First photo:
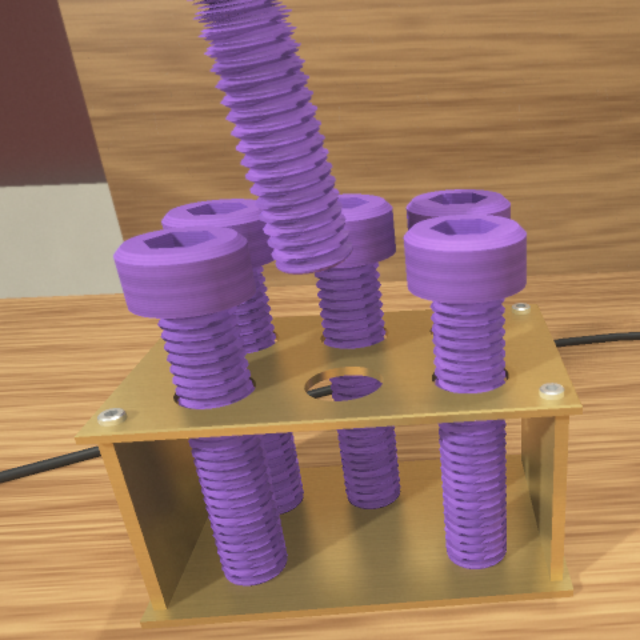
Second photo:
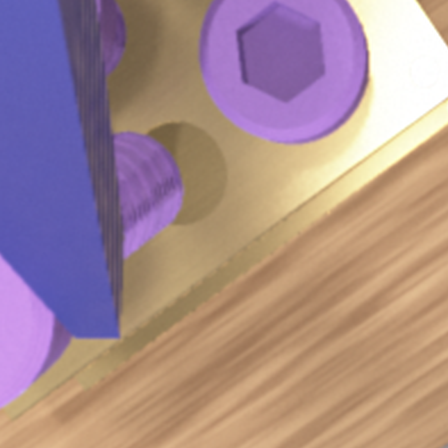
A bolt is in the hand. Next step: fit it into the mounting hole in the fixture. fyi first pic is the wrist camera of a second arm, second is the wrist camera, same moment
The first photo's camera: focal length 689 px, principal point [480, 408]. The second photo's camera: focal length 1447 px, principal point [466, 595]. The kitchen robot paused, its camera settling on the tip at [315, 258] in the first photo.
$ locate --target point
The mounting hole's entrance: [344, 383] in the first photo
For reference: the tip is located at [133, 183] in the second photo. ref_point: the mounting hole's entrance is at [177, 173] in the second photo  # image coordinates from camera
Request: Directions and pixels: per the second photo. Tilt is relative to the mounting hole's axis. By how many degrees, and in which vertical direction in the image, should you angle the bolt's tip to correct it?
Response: 10° down
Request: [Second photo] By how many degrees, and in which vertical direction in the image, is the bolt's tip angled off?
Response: 10° up
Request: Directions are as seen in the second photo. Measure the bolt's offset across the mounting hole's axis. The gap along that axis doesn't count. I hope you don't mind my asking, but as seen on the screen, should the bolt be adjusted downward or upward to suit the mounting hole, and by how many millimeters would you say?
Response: Upward, 2 mm
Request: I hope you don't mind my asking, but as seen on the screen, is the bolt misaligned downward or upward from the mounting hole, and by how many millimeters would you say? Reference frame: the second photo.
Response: Downward, 2 mm
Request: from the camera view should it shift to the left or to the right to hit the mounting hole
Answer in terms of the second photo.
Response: to the right
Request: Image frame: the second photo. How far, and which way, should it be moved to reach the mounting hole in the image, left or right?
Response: 1 mm right
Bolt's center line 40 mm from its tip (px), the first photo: [249, 34]
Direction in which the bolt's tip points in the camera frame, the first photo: [0.14, 0.80, 0.58]
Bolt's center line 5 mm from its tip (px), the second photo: [124, 188]
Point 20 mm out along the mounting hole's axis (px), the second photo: [151, 169]
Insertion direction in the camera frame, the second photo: [0.01, -0.25, 0.97]
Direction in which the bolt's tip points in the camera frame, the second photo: [0.04, -0.41, 0.91]
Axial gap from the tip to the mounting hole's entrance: 29 mm
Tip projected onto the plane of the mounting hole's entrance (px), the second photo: [171, 187]
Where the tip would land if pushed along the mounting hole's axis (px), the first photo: [333, 386]
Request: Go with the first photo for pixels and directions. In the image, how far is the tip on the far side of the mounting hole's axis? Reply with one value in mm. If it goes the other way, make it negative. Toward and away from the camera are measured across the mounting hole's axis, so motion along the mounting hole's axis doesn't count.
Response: -1
